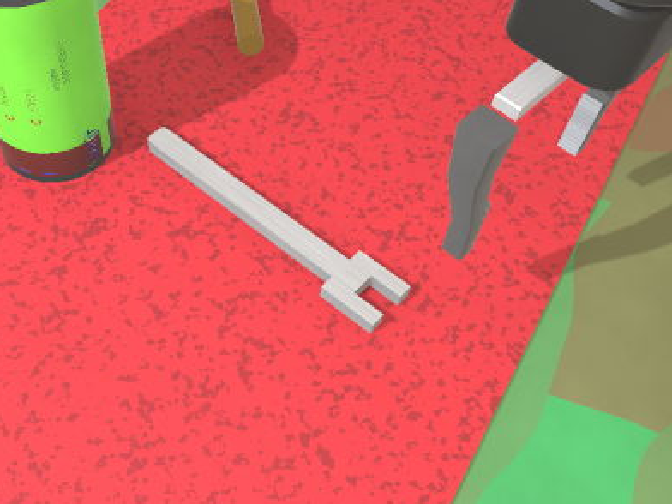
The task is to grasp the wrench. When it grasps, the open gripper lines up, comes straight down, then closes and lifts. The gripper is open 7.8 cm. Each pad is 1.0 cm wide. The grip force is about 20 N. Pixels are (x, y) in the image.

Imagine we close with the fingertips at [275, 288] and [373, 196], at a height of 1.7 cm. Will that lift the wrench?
No
